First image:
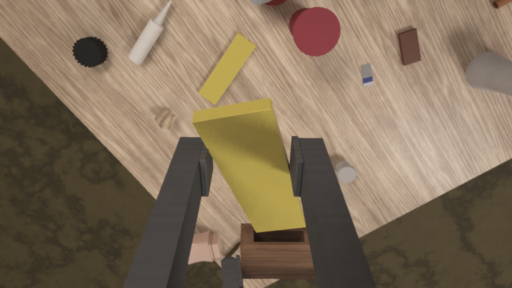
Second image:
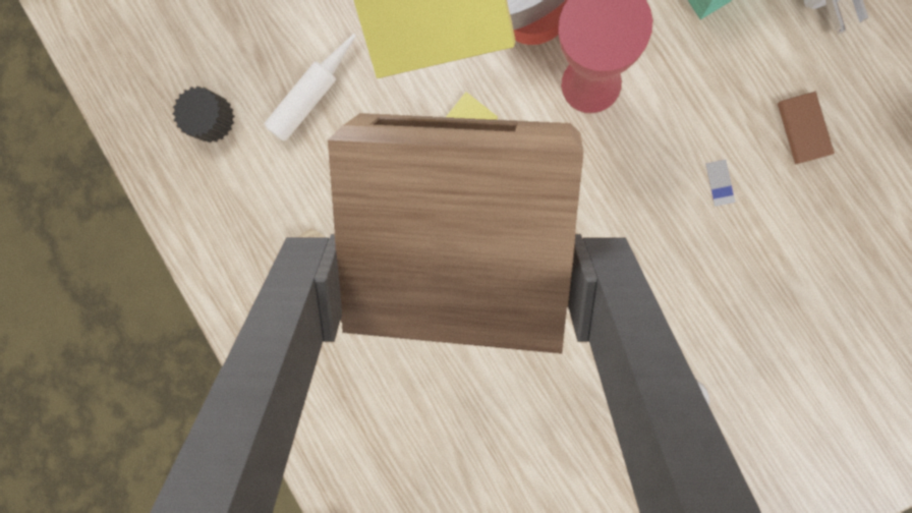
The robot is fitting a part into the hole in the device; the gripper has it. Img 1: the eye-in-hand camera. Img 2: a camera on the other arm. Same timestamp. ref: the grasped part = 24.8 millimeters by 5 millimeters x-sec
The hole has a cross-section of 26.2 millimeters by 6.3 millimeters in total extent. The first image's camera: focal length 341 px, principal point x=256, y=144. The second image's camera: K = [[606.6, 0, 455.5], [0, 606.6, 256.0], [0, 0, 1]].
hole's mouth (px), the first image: x=279, y=235
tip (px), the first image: x=280, y=225
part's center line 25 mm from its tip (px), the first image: x=270, y=202
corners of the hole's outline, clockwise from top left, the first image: x=253, y=230, x=303, y=230, x=304, y=241, x=253, y=241
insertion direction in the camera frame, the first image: [-0.01, 0.65, 0.76]
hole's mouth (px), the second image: x=444, y=124
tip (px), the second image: x=445, y=61
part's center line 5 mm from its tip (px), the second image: x=438, y=32
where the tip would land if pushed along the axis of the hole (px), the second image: x=445, y=123
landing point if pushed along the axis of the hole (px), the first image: x=279, y=235
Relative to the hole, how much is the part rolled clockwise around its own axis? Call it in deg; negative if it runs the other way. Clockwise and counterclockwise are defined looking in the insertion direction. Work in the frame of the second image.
0
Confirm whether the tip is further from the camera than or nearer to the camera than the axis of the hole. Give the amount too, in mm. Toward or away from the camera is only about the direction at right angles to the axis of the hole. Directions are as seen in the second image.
0 mm
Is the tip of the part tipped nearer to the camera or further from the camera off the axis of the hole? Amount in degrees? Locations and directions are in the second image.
1° further
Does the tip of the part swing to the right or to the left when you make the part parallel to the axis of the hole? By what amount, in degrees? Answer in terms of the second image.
15° left
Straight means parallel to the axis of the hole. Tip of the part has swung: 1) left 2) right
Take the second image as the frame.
2
